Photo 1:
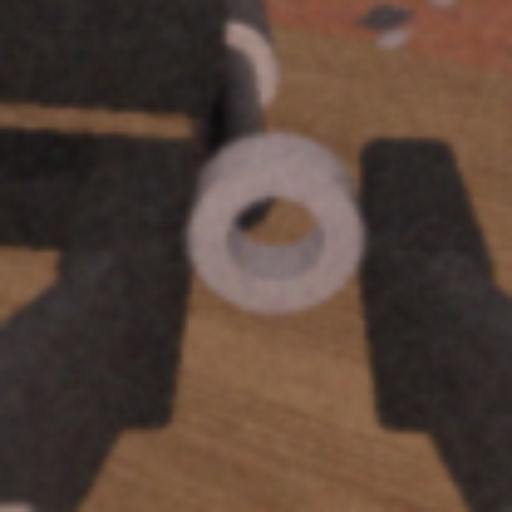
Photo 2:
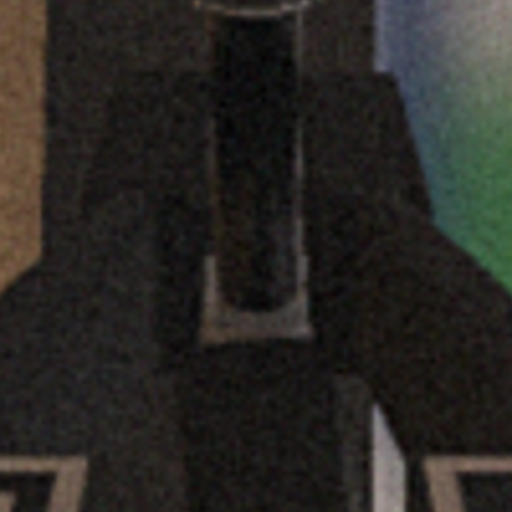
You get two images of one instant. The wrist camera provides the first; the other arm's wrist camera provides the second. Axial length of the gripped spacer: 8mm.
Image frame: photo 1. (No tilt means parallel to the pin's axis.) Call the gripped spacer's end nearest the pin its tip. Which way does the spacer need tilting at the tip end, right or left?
Left
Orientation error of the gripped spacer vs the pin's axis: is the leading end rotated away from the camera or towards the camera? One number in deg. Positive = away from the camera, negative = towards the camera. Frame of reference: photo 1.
-3
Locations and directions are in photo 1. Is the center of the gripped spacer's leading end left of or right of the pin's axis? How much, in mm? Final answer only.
Right, 5 mm
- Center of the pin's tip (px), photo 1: (233, 195)
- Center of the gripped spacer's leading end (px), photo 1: (275, 206)
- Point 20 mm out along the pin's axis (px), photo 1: (239, 272)
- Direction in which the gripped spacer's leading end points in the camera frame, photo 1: [0.00, -0.44, 0.90]
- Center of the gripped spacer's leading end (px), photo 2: (260, 287)
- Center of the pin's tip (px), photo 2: (258, 287)
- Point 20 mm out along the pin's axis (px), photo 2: (260, 409)
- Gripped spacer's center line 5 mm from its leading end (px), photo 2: (258, 319)
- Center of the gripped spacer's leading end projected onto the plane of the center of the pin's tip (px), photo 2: (260, 263)
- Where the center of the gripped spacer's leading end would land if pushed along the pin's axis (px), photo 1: (273, 193)
